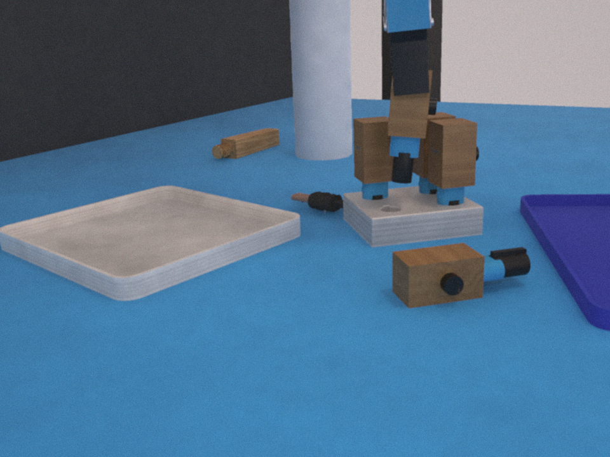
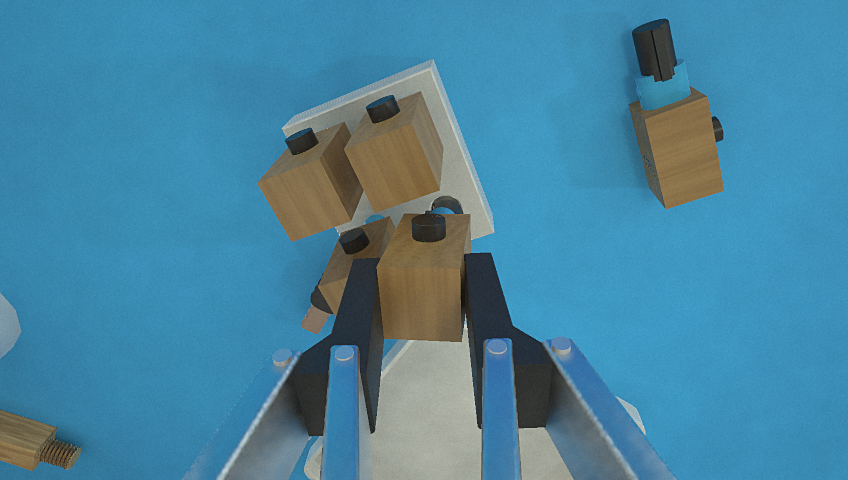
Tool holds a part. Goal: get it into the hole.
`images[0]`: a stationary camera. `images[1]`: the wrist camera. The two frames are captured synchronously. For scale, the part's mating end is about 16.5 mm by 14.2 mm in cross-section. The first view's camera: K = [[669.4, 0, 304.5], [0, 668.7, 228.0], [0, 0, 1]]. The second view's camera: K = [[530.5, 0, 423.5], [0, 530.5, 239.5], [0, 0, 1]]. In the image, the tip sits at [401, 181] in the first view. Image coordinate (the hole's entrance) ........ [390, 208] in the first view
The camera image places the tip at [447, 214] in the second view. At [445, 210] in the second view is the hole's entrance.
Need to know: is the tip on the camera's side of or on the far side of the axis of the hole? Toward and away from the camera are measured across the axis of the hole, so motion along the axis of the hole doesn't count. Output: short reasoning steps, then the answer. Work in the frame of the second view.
The second view: tip at [447, 214], hole at [445, 210]
The first view: tip at [401, 181], hole at [390, 208]
Let g be the gap along the axis, d the offset away from the second view's camera, and s the offset to the right in the second view
s ≈ 0.8 mm
In the second view it looks 1.8 mm out along the axis: 0.43 g + 0.9 d = 1.8
In the first view it looks 19.0 mm out along the axis: 0.96 g + 0.02 d - 0.28 s = 19.0
Solving: g = 20.2 mm, d = -7.6 mm
Answer: Camera's side
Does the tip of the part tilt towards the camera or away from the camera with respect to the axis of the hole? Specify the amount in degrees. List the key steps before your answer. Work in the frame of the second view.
If it were straight, the part would be seen about 26° from end-on
It's seen about 22° from end-on
Its tail end leans 26 - 22 = 4° towards the camera, so its tip points away from the camera
Answer: Away, 4°
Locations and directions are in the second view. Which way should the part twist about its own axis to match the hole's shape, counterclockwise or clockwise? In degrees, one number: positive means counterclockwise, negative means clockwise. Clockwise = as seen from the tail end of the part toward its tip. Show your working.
Across its tip, its midline runs from [429, 214] to [465, 214]
Matched to the hole, that would run from [430, 219] to [464, 209]
So it's rolled about 19° clockwise
Answer: +19
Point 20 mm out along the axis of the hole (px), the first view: [390, 181]
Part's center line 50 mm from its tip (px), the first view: [408, 109]
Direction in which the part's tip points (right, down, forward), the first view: [-0.06, 0.97, 0.24]
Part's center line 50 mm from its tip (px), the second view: [431, 265]
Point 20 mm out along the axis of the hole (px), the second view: [444, 230]
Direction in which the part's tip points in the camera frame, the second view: [0.15, -0.40, 0.91]
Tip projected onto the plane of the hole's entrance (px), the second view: [448, 195]
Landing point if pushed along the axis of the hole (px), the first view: [401, 209]
